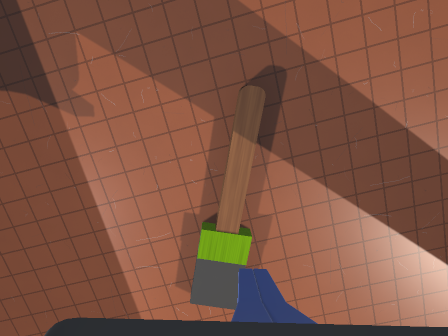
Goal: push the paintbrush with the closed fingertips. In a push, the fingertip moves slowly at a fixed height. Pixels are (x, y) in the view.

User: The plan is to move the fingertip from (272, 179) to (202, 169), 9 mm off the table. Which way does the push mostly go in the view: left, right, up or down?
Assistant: left

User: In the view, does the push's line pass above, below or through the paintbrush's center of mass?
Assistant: Above it

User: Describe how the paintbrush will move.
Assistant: It slides, and turns counterclockwise by about 25° (seen from above).
